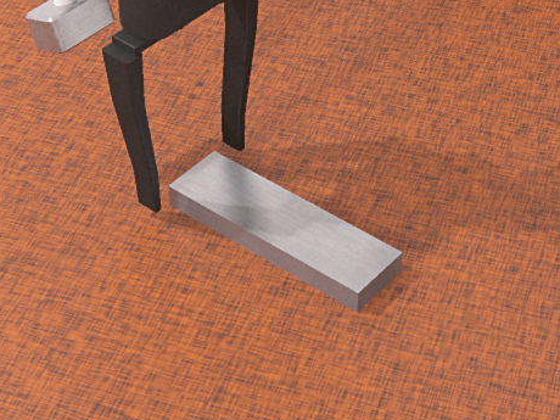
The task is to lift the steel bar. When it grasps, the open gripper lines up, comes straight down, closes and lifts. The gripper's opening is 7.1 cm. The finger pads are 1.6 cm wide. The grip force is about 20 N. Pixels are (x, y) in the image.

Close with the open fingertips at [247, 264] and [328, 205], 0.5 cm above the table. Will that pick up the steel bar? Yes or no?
Yes
